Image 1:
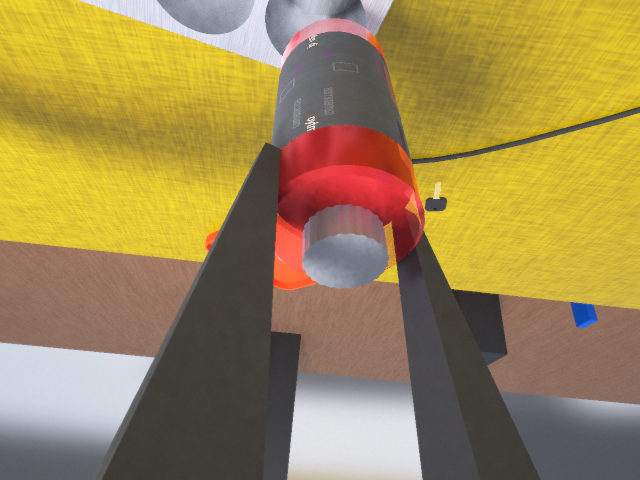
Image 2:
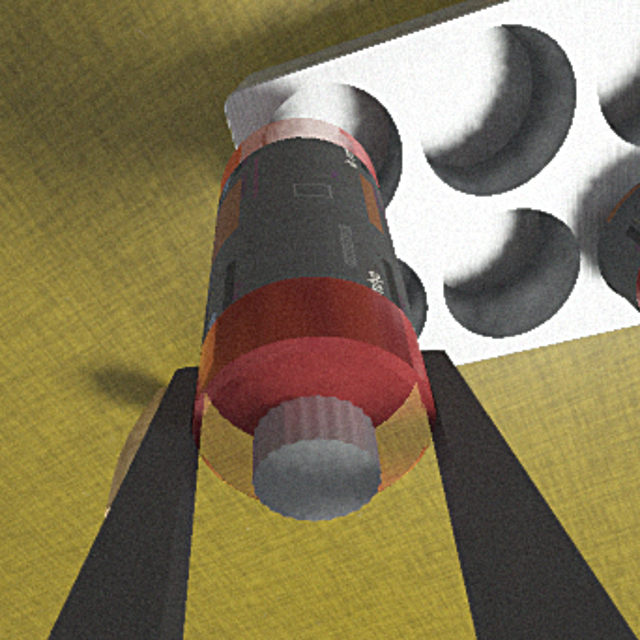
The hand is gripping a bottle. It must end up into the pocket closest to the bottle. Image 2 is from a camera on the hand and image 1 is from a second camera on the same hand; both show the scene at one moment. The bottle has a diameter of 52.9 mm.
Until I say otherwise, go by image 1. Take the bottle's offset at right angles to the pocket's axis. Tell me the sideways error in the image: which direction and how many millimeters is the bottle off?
Right, 11.5 mm
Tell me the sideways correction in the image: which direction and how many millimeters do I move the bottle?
Left, 11.5 mm
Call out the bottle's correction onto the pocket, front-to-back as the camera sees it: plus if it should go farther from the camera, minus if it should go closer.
-2.3 mm
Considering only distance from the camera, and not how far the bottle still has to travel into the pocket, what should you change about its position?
Move it closer to the camera
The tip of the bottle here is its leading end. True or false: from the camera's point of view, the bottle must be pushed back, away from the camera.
False
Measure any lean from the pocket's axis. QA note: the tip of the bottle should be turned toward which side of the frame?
Right
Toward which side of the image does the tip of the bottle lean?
Left
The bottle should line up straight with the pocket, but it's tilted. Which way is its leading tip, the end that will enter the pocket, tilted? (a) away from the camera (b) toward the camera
a
